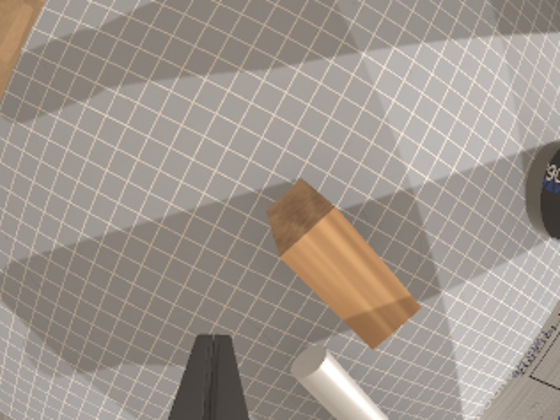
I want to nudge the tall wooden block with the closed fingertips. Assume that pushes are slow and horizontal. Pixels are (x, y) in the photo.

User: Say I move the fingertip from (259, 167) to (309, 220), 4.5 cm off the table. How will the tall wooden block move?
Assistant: It slides along with almost no turn.
